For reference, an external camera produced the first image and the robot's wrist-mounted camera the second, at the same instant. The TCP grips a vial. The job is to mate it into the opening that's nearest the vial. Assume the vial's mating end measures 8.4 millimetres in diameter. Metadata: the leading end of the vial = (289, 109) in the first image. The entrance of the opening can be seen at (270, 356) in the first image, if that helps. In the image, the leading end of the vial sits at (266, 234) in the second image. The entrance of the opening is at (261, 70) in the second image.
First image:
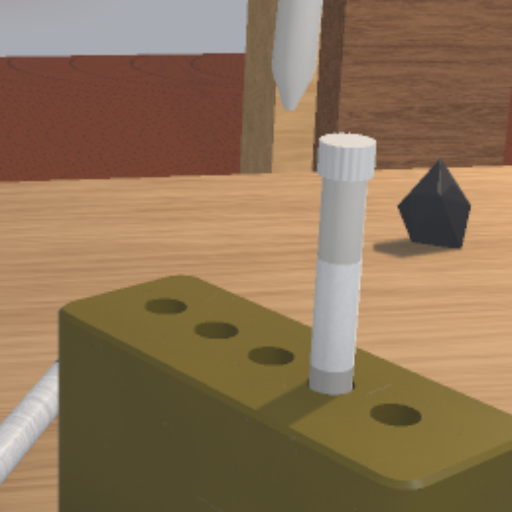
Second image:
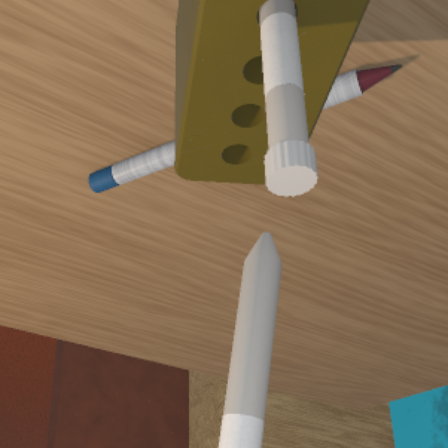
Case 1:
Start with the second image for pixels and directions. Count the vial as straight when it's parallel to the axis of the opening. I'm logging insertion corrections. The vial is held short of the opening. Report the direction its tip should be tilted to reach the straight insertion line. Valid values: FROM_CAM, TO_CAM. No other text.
FROM_CAM
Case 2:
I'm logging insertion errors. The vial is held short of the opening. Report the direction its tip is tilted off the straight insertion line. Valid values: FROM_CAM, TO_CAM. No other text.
TO_CAM
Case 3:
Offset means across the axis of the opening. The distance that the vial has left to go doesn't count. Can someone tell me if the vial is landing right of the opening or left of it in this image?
It's landing left of it.
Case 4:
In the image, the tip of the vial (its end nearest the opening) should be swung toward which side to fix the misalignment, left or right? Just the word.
left
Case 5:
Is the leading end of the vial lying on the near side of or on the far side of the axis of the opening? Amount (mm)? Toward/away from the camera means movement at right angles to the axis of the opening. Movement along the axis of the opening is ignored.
Near side, 0.3 mm
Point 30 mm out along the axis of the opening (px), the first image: (278, 214)
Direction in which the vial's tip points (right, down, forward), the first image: [-0.09, 0.98, 0.19]
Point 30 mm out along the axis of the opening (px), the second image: (267, 161)
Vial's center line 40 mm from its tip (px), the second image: (245, 403)
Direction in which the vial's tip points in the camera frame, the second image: [0.18, -0.92, 0.34]
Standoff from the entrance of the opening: 50.9 mm
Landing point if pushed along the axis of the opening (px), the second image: (256, 70)
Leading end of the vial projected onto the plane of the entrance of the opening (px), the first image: (275, 354)
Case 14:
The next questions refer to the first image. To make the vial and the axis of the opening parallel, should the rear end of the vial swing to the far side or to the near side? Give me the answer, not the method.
Near side
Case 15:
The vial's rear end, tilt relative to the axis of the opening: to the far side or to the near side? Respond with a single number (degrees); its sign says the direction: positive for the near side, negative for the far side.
-9
